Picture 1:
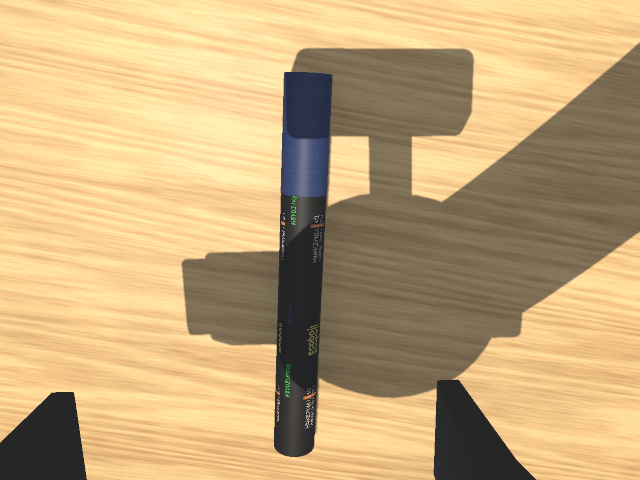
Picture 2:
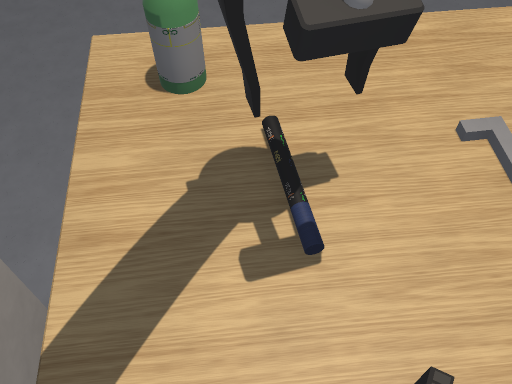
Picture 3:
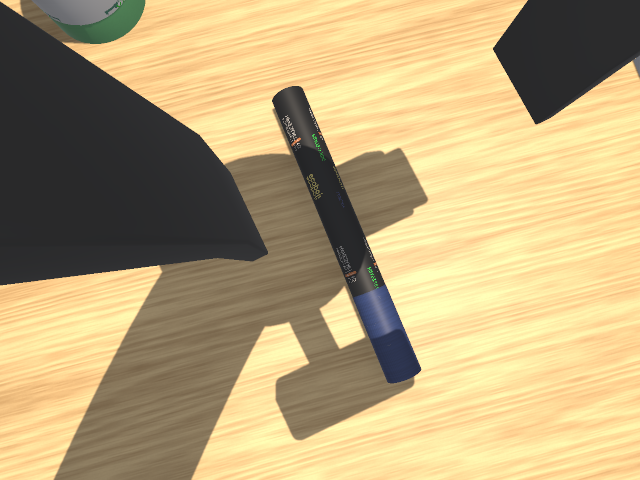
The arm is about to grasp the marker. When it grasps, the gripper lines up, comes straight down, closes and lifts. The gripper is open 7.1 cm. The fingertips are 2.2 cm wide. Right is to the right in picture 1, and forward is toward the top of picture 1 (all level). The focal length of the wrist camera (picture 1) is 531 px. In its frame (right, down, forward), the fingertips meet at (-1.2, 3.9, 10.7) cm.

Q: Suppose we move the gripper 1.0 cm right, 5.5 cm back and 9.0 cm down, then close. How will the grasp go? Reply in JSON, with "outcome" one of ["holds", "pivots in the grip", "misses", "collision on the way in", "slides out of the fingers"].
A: {"outcome": "holds"}

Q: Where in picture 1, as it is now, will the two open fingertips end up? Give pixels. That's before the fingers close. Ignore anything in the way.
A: (216, 425) and (398, 419)
